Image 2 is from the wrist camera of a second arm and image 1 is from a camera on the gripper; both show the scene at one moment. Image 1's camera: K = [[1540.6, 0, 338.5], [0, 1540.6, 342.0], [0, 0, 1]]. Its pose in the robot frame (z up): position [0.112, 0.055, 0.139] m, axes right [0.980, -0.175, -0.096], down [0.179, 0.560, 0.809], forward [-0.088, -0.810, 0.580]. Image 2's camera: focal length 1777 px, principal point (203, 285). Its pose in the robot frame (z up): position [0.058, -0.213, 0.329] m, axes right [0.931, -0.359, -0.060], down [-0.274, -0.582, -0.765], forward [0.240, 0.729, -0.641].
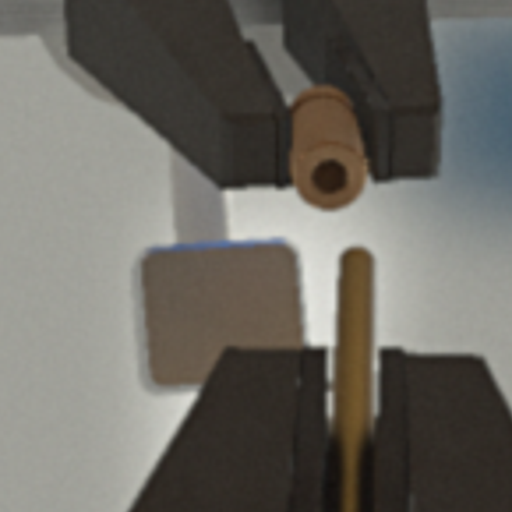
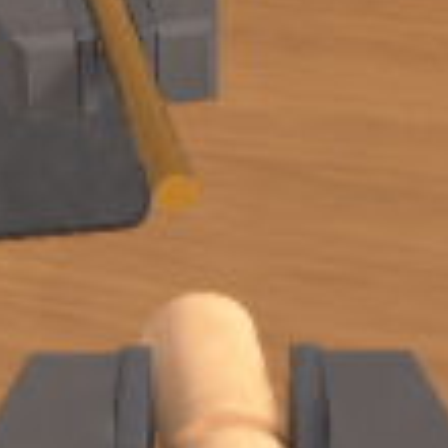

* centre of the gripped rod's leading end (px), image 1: (356, 262)
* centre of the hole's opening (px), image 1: (330, 178)
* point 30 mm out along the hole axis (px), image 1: (347, 281)
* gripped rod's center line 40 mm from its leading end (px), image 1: (349, 492)
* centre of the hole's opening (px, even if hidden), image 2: (197, 339)
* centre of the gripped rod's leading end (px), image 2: (176, 193)
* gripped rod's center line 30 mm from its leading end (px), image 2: (119, 42)
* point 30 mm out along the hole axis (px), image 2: (158, 171)
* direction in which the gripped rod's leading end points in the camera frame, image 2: [0.22, 0.58, -0.79]
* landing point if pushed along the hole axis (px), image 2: (212, 343)
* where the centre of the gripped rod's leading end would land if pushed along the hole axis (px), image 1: (340, 174)
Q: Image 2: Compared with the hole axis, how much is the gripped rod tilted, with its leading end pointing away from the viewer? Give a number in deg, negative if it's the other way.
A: +6
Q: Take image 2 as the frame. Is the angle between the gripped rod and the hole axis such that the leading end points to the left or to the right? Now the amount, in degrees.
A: right, 4°
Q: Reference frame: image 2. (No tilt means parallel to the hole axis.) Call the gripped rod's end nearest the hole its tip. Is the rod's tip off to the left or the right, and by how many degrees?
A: The right, 4°
